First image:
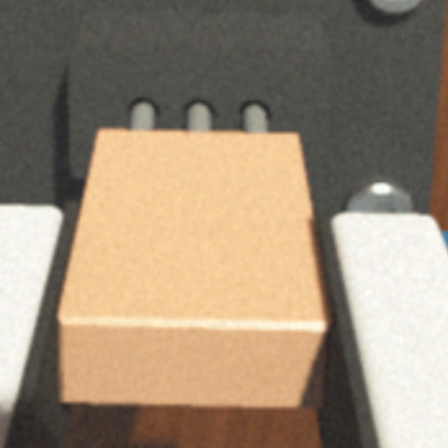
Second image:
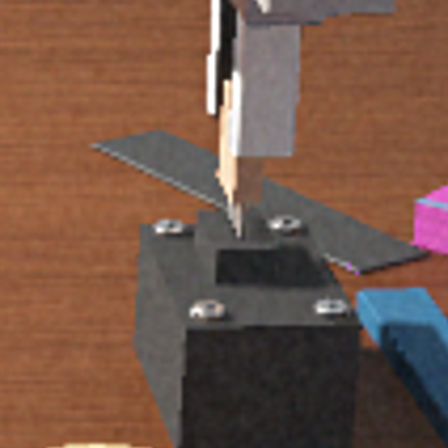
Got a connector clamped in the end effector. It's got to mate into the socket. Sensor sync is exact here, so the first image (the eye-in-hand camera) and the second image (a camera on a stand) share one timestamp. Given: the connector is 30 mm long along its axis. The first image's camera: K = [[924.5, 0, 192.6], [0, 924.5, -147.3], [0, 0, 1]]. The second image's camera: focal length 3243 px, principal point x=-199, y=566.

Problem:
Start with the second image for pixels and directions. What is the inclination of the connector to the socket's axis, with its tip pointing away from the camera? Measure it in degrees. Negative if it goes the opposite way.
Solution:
0
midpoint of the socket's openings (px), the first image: x=198, y=115
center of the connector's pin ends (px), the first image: x=198, y=114
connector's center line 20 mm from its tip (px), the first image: x=195, y=257
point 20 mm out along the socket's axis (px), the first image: x=195, y=257
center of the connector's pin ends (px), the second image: x=237, y=227
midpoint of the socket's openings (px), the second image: x=237, y=228
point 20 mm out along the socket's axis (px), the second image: x=243, y=138
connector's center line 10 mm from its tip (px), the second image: x=240, y=182
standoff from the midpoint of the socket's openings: 0.2 mm
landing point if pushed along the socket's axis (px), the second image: x=237, y=228
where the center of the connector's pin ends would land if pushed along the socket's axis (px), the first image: x=198, y=113
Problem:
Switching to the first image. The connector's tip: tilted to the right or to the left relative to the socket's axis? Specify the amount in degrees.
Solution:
0°
